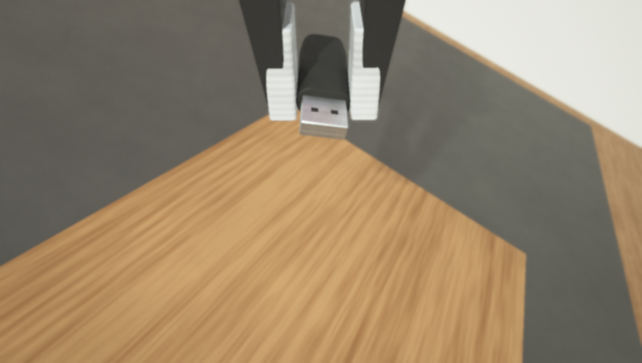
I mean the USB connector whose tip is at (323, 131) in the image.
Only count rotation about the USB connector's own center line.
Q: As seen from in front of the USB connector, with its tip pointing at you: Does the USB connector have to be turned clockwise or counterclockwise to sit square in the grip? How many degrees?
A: 9 deg counterclockwise
